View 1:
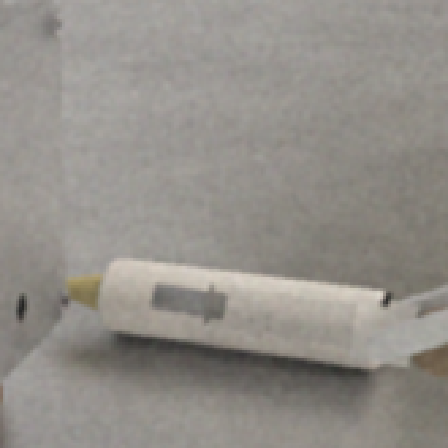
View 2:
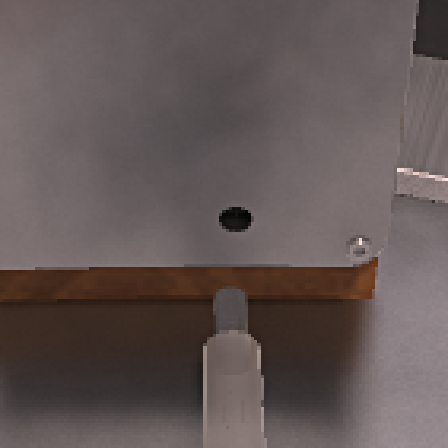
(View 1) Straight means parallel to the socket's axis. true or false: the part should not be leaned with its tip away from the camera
false
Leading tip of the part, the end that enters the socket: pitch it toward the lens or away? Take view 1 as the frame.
Away
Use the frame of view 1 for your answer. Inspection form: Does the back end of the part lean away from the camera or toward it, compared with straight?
The back end leans 3° away from the camera.
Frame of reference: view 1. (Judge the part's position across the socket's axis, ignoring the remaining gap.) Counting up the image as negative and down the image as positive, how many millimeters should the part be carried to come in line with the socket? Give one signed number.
+4.6 mm
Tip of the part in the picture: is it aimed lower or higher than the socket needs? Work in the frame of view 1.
higher
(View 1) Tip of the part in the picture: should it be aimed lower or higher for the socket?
lower
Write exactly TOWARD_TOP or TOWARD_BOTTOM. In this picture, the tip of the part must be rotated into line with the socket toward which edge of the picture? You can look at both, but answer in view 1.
TOWARD_BOTTOM
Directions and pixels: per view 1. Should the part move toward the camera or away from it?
away
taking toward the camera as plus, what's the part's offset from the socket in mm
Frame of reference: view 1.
+2.6 mm
